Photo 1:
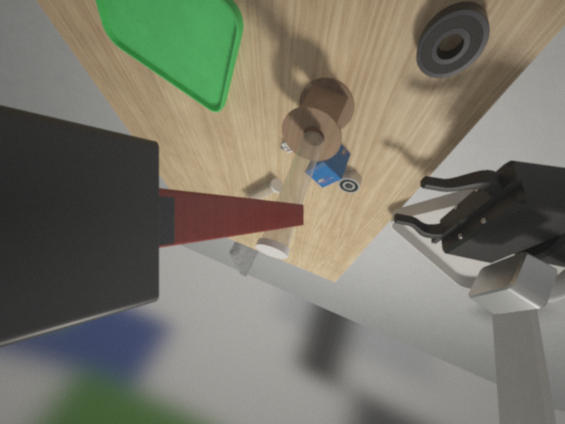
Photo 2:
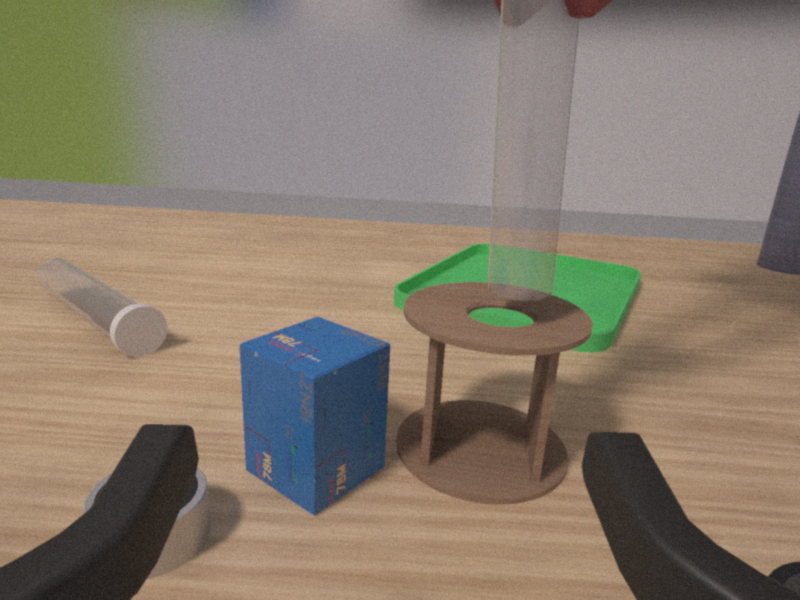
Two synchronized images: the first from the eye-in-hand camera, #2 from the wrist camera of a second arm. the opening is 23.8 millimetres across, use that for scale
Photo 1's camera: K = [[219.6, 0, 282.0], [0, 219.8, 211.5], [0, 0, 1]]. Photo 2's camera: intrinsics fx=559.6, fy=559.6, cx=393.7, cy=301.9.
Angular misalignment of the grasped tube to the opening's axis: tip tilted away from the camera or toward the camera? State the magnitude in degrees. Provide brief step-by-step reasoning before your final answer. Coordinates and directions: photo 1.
Tip at (312, 139)
50 mm back along its center line: (299, 176)
If it were straight, that would be at (295, 172)
The difference has a component of 1.5 px away from the camera
At about 0.68 px/mm, that's 1.5 / 0.68 = 2.2 mm
Its back end leans asin(2.2 / 50) = 3° that way, so its tip points toward the camera
Answer: toward, 3°

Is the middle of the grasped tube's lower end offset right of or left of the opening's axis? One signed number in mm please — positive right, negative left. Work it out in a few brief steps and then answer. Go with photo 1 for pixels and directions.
Tip at (312, 139), opening at (312, 136)
Gap along the axis ≈ 10.2 mm
Pushed straight in, it lands at (315, 133)
Its miss has a component of 1.1 px right
Scale that way ≈ 0.92 px/mm
Offset = 1.1 / 0.92 = 1.2 mm
Answer: +1.2

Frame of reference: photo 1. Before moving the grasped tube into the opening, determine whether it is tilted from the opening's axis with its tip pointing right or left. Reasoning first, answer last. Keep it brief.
Tip at (312, 139)
50 mm back along its center line: (299, 176)
If it were straight, that would be at (295, 172)
The difference has a component of 4.7 px right
At about 1.06 px/mm, that's 4.7 / 1.06 = 4.4 mm
Its back end leans asin(4.4 / 50) = 5° that way, so its tip points left
Answer: left

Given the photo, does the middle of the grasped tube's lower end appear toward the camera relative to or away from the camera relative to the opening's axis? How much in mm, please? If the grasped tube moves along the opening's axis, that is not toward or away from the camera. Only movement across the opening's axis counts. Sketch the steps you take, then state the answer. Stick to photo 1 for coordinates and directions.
Photo 1: tip at (312, 139), opening at (312, 136)
Photo 2: tip at (519, 290), opening at (501, 313)
Let g be the gap along the axis, d the offset away from photo 1's camera, and s the offset to the right in photo 1
s ≈ 1.2 mm
In photo 1 it looks 2.5 mm out along the axis: 0.66 g + 0.75 d = 2.5
In photo 2 it looks 9.0 mm out along the axis: 0.94 g + 0.03 d - 0.34 s = 9.0
Solving: g = 10.2 mm, d = -5.6 mm
Answer: toward, 5.6 mm
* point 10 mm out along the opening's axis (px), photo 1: (310, 142)
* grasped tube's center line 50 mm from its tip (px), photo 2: (530, 145)
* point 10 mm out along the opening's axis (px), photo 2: (504, 287)
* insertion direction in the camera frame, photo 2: [-0.05, 0.94, 0.34]
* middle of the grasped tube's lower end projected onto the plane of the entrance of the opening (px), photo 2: (516, 316)

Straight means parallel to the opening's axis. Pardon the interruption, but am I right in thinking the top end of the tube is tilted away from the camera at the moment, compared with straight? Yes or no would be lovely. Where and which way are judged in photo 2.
No

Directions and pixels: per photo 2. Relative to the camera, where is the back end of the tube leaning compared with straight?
Toward the camera
